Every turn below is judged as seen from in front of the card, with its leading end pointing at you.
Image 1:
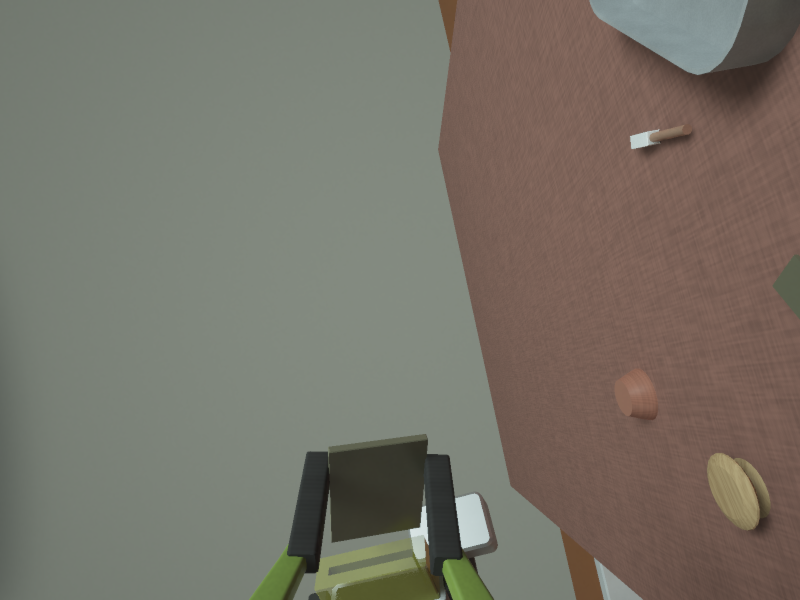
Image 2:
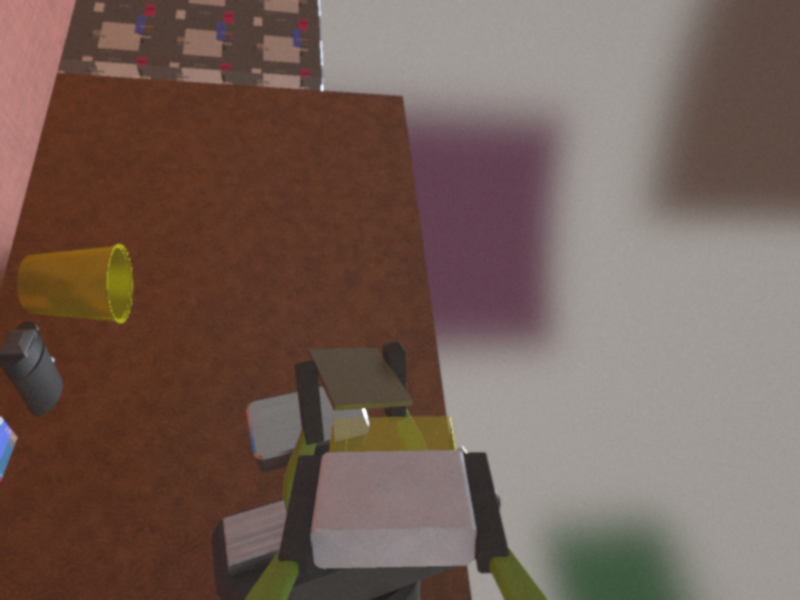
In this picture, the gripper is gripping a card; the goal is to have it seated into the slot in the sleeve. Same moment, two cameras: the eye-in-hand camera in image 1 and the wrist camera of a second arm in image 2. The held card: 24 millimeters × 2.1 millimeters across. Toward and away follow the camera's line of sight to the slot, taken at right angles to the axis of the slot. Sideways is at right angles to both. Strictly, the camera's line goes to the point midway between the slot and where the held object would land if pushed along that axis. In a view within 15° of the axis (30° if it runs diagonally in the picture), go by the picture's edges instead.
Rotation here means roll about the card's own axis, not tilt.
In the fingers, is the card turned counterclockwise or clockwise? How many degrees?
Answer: Clockwise, 12°
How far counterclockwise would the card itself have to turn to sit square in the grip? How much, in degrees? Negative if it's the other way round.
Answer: 12
